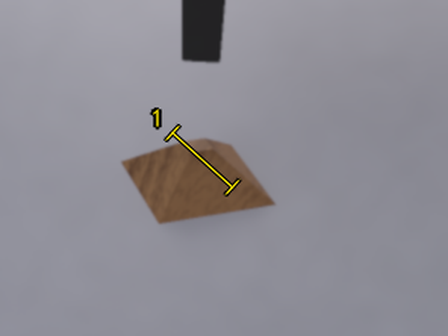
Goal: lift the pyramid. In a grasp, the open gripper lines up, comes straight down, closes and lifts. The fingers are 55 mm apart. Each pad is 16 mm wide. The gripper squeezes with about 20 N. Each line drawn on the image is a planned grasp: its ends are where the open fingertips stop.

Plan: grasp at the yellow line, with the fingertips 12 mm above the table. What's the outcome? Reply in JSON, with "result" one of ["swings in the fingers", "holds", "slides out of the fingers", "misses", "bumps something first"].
{"result": "slides out of the fingers"}
